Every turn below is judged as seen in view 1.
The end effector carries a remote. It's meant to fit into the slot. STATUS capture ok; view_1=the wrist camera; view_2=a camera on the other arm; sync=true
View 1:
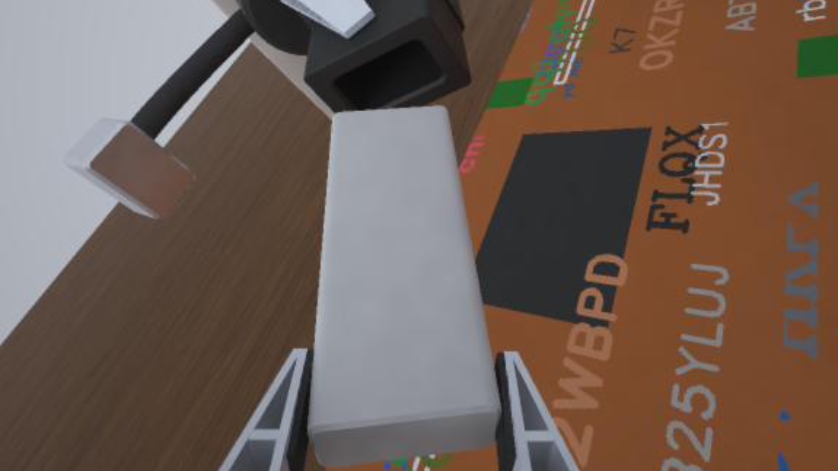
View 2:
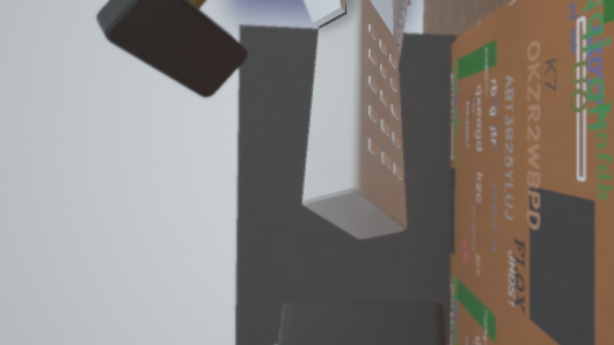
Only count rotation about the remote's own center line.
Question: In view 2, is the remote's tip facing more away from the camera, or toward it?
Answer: toward
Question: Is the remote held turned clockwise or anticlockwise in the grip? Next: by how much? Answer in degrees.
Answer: anticlockwise, 3°
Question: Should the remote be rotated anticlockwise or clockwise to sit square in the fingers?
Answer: clockwise
